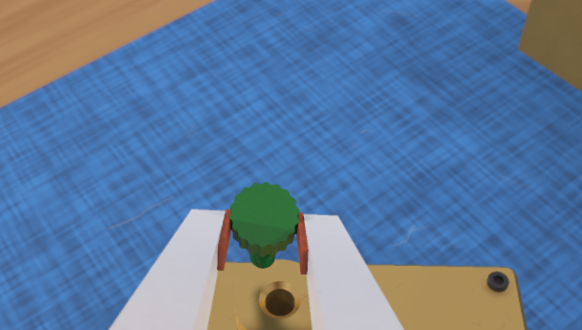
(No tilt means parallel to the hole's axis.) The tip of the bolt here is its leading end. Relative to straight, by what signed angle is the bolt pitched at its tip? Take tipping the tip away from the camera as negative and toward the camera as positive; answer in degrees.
-10.7°
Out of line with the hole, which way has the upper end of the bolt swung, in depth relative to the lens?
Toward the lens
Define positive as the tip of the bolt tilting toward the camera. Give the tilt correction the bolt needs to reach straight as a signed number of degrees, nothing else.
10.7
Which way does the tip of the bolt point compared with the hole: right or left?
Left
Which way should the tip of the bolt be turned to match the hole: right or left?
Right
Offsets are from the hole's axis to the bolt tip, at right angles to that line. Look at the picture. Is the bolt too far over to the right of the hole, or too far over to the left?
left
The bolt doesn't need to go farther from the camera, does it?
No, it doesn't.
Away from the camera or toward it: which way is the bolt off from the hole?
away
